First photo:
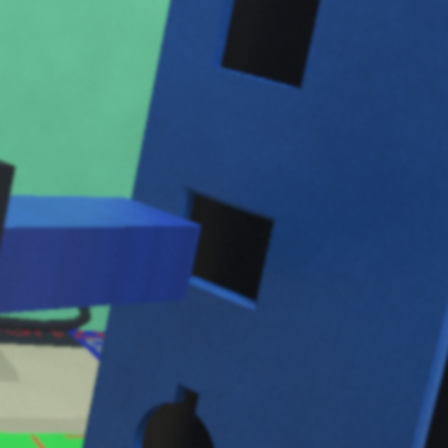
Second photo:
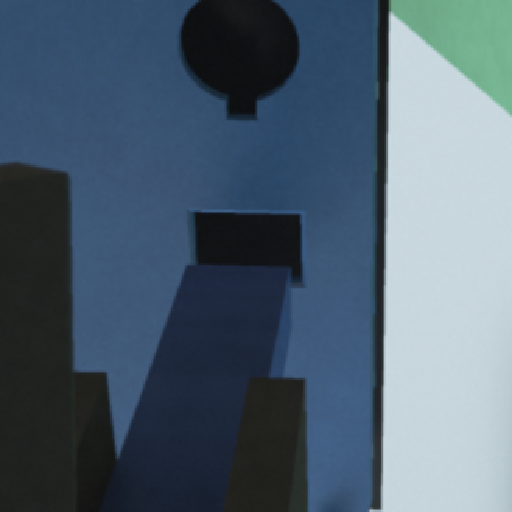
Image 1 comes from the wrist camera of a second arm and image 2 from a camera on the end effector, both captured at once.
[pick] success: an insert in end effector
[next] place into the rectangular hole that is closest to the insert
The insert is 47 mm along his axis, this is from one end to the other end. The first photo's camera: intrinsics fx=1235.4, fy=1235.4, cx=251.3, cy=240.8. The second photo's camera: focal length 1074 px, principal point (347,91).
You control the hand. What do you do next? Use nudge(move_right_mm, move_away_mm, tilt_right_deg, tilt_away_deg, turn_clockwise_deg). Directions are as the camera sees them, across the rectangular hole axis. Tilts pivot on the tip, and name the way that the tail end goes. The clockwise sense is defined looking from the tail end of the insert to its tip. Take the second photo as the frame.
nudge(-0.4, 0.1, 0, 0, 0)
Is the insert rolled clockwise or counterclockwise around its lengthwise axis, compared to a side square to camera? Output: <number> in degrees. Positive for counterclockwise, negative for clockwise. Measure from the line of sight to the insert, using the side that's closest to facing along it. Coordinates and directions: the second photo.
+14
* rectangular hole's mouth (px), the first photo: (218,246)
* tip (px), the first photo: (154,247)
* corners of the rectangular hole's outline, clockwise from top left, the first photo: (185,190), (271,221), (252,305), (169,270)
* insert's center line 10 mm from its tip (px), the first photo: (83,249)
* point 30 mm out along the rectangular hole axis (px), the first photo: (1,252)
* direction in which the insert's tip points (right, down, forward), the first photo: [0.63, -0.02, 0.78]
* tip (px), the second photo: (239,296)
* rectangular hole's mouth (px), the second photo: (247,249)
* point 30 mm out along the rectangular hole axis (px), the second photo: (203,424)
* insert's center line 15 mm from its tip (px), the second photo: (216,386)
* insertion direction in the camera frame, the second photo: [0.05, -0.39, 0.92]
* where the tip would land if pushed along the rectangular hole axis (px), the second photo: (251,249)
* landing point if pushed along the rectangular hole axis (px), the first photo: (215,245)
